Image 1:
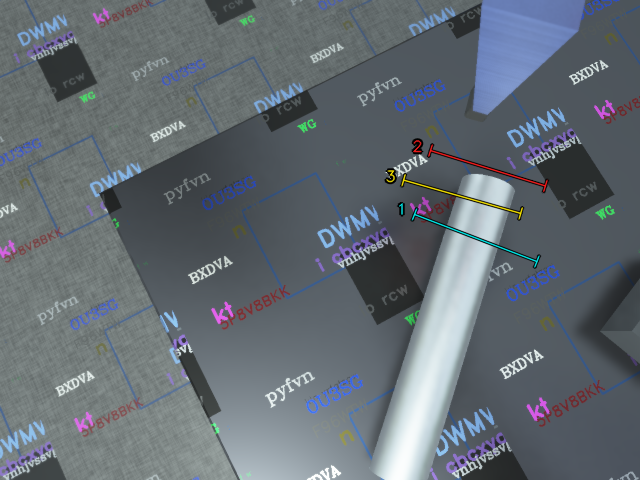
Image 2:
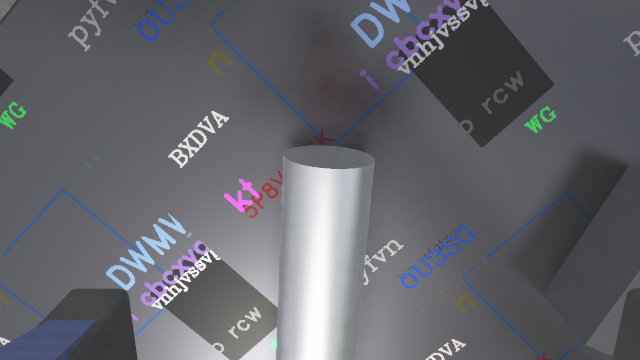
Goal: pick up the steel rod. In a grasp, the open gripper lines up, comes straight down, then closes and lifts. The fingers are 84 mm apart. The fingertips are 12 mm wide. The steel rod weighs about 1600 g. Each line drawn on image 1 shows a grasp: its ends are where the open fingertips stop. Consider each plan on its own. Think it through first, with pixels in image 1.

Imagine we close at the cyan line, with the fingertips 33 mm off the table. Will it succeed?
Open fingertips: (414, 214) and (536, 261)
Way in: clear.
The fingers overlap it by 3 mm from their tips.
They meet a corner or a slope.
That's too steep for friction to hold.
Answer: No.

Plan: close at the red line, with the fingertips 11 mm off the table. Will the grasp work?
Open fingertips: (430, 150) and (545, 185)
Way in: clear.
Between the pads: nothing. They close 8 mm to the side of it.
Answer: No
